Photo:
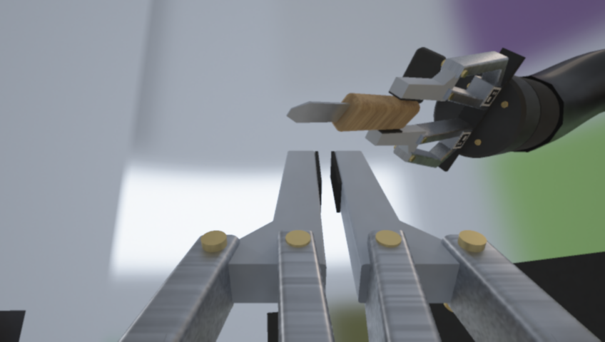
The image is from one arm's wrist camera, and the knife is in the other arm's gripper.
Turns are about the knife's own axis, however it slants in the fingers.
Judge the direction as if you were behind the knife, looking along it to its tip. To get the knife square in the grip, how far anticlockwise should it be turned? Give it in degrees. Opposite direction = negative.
-15
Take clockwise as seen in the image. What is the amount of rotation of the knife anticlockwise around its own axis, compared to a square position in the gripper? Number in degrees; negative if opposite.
-15
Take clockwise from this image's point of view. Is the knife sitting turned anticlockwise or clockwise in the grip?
Clockwise
